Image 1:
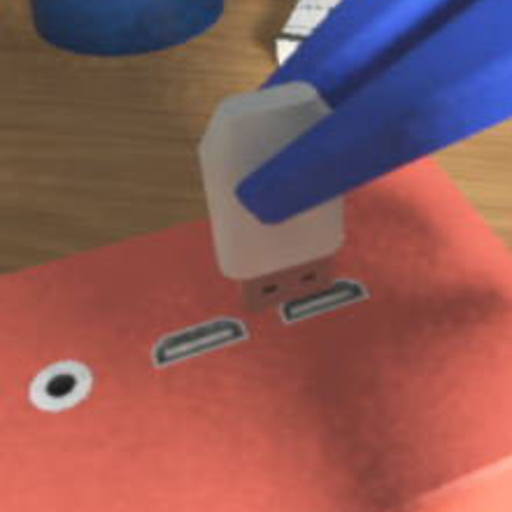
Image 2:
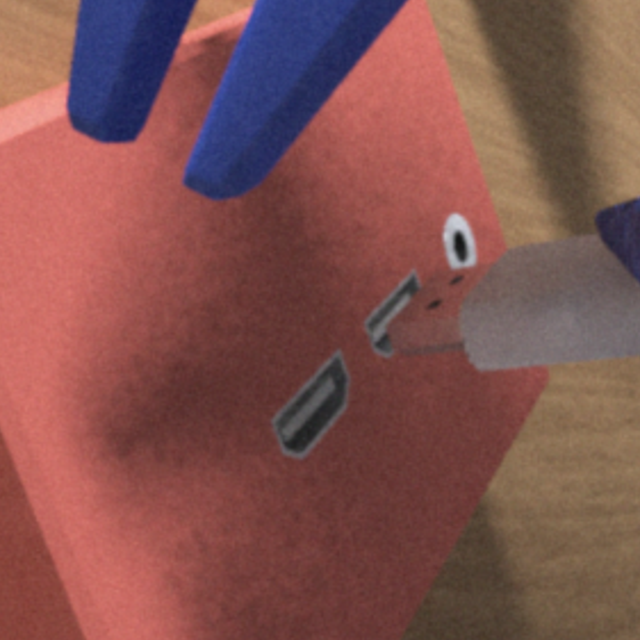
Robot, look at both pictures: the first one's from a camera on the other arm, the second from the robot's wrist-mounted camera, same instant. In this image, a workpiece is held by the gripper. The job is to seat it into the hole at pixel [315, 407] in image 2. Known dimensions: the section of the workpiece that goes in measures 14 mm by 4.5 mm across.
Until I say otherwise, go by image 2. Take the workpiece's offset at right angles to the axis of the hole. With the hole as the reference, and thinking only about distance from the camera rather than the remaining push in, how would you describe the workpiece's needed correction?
Closer to the camera
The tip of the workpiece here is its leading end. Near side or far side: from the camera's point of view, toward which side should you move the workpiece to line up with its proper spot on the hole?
Near side
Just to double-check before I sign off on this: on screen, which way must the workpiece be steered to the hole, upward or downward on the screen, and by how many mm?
Downward, 8.3 mm
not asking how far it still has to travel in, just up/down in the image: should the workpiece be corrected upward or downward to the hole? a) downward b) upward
a
